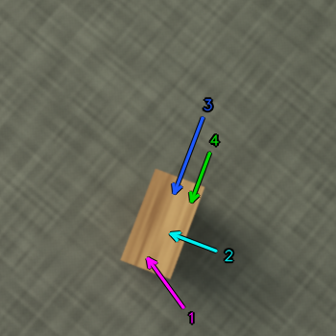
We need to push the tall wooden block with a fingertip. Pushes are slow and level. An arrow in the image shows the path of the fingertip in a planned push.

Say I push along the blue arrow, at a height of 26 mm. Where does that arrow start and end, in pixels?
From (202, 118) to (174, 192)

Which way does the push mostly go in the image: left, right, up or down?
down

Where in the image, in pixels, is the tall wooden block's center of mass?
(161, 227)

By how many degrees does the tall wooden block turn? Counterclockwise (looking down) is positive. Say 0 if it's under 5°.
0
